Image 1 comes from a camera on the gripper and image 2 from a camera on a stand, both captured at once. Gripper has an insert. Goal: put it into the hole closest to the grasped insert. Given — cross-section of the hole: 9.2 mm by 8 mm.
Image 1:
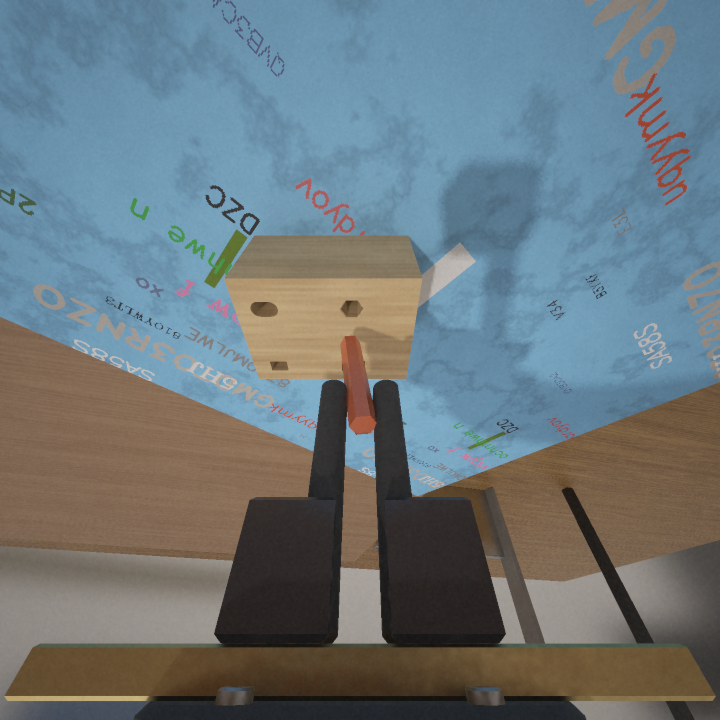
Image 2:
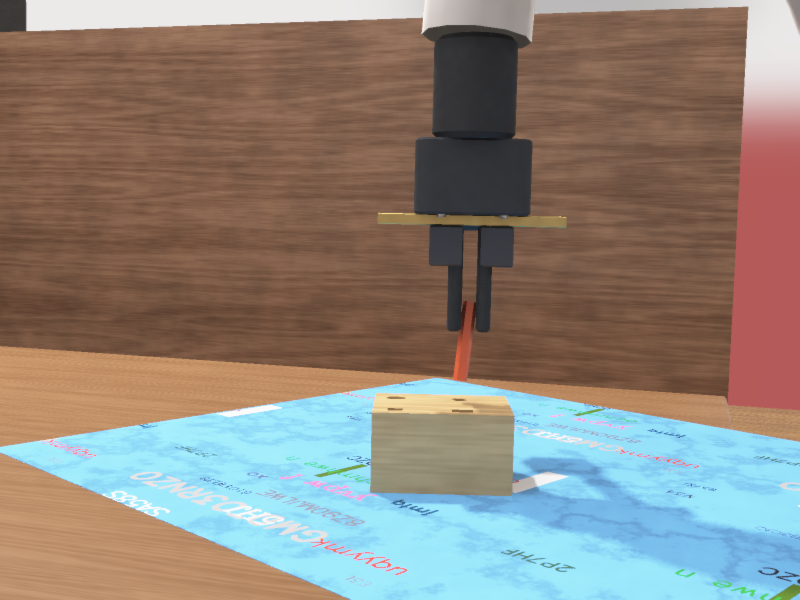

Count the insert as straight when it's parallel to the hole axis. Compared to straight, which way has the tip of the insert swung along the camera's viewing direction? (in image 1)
Away from the camera
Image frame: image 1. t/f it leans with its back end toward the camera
true
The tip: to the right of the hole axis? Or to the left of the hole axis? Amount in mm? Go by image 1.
0.2 mm left
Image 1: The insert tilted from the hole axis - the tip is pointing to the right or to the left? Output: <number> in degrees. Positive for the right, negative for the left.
-6
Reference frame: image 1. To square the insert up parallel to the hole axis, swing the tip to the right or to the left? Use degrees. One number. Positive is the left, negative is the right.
-6
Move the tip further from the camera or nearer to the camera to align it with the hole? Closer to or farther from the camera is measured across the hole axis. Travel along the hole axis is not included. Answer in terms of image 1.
Nearer
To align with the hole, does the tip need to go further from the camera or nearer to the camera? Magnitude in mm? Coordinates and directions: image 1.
7.9 mm nearer
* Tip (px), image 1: [350, 343]
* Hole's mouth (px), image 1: [351, 309]
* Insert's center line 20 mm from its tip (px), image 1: [354, 372]
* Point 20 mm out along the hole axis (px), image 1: [350, 340]
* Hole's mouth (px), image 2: [459, 399]
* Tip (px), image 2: [459, 380]
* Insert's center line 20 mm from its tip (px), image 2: [464, 345]
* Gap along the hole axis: 12.2 mm
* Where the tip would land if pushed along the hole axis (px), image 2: [459, 402]
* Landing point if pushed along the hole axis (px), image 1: [350, 325]
